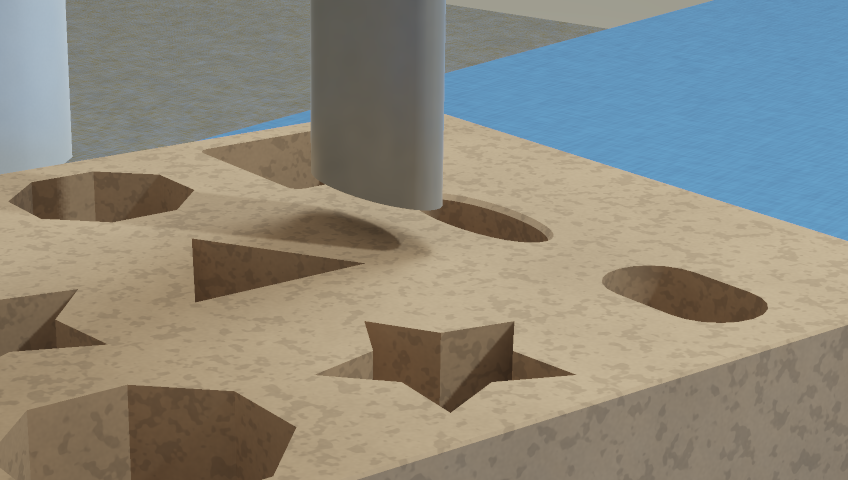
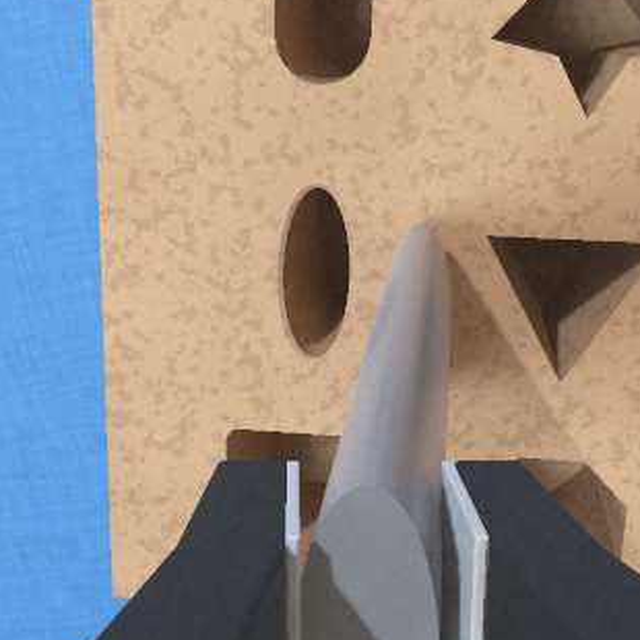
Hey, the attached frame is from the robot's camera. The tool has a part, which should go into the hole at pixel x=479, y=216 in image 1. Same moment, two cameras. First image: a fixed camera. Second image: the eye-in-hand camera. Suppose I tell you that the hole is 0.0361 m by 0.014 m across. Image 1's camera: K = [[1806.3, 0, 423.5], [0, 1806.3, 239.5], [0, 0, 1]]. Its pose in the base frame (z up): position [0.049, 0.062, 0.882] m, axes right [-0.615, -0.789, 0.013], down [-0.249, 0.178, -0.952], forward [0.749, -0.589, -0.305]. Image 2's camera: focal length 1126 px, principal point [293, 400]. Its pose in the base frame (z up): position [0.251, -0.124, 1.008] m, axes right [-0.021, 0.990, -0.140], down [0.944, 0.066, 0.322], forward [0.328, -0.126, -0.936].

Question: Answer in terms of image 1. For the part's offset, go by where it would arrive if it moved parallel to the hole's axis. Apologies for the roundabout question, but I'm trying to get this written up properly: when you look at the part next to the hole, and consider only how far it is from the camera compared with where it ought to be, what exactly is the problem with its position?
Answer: It's too close to the camera
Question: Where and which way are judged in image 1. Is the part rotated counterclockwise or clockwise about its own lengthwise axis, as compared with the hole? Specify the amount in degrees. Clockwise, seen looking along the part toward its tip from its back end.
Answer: Counterclockwise, 2°
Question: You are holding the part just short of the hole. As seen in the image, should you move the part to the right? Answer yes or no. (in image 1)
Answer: Yes
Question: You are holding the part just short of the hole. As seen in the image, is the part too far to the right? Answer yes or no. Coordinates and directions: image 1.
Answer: No
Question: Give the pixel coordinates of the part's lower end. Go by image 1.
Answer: [374, 187]
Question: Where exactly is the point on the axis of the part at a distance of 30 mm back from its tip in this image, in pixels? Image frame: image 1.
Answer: [375, 26]
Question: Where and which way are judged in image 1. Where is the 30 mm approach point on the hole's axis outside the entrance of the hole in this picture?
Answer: [483, 62]
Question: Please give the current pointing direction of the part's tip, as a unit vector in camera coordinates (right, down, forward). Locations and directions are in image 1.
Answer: [-0.01, 0.95, 0.31]
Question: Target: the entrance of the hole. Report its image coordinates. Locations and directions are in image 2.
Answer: [315, 275]
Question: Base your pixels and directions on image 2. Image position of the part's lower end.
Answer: [417, 313]
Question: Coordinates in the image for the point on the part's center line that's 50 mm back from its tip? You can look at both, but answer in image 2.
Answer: [405, 392]
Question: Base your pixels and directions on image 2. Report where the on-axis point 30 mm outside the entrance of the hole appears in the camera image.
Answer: [295, 311]
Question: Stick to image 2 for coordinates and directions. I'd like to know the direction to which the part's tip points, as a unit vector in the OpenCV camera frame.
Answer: [0.14, -0.32, 0.94]
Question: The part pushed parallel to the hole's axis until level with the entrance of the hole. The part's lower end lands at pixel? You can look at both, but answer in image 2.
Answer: [418, 302]
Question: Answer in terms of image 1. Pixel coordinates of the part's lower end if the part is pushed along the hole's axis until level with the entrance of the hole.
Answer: [374, 230]
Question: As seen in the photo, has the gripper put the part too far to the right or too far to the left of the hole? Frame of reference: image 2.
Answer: It has put it too far to the right.
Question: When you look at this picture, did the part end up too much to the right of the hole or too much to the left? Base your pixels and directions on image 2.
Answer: right
